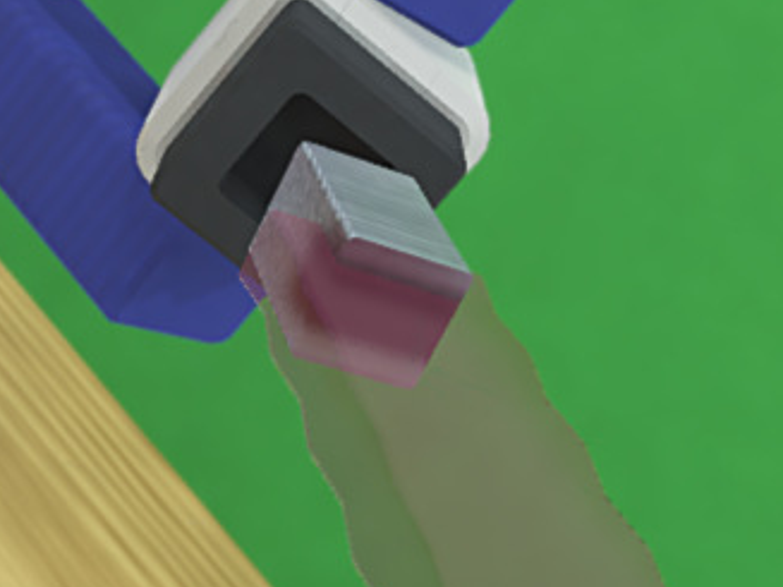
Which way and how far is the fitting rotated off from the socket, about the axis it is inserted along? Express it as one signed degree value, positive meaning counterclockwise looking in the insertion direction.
+15.5°
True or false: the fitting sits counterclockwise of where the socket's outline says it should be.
True.
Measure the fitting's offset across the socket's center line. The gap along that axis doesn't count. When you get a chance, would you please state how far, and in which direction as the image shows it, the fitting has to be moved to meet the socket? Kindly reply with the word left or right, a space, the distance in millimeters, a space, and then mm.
left 1 mm
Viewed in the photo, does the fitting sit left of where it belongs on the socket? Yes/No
No
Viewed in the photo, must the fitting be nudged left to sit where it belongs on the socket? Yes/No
Yes
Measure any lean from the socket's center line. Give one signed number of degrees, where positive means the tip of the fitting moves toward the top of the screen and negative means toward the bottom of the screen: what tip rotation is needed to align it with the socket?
-12.4
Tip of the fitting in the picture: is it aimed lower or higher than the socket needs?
higher
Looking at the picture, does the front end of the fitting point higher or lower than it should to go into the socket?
higher
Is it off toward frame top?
Yes
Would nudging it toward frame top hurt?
Yes
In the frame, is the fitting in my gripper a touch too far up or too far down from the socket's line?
up
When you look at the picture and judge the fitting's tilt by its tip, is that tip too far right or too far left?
The tip is too far left.
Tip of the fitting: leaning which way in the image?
Left
